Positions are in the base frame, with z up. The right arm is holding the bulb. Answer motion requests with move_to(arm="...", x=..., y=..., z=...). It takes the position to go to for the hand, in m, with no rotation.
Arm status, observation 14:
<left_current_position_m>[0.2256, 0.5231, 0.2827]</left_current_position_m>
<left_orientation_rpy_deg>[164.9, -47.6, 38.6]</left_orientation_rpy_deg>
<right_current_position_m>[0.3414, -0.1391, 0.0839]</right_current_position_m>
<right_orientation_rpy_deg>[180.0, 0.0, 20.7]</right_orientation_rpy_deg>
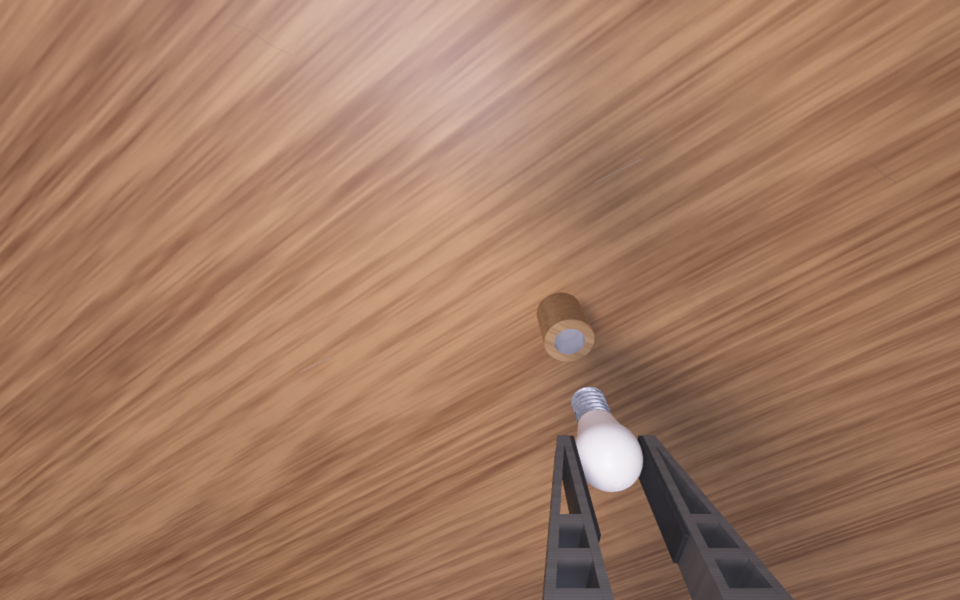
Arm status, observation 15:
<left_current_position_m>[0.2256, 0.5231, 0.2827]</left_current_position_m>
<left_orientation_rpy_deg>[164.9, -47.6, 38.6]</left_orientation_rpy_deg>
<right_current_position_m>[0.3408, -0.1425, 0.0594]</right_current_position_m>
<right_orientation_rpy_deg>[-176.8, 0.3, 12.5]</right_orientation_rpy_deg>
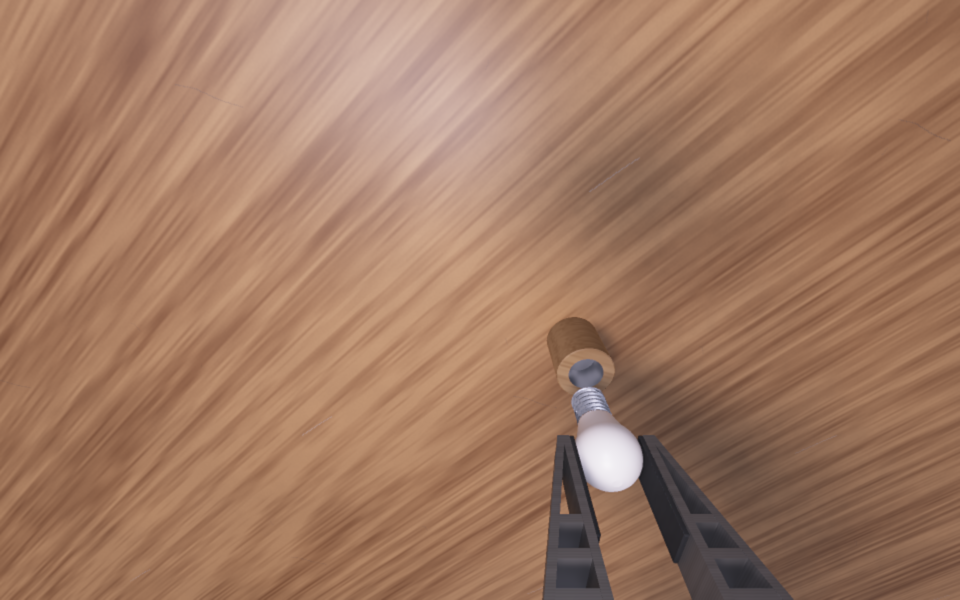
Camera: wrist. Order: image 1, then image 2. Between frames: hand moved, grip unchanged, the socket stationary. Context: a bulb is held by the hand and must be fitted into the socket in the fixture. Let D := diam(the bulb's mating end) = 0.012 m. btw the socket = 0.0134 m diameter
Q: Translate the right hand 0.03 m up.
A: move_to(arm="right", x=0.3408, y=-0.1425, z=0.0894)

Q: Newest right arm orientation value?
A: [-176.8, 0.3, 12.5]

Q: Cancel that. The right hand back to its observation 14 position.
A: move_to(arm="right", x=0.3414, y=-0.1391, z=0.0839)
